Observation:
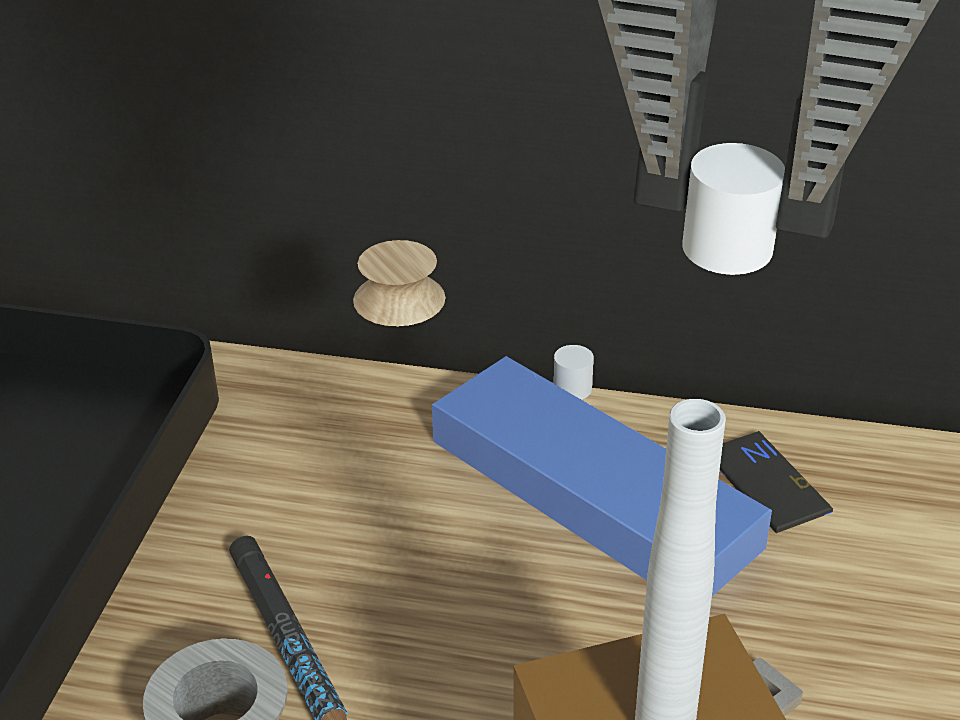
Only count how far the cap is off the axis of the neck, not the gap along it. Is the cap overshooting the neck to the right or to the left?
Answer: right
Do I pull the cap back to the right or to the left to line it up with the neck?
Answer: left
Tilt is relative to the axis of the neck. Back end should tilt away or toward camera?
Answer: away
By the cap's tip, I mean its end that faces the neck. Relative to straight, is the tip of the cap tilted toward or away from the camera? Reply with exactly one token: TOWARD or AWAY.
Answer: AWAY
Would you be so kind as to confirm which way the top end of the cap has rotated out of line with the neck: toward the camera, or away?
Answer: Toward
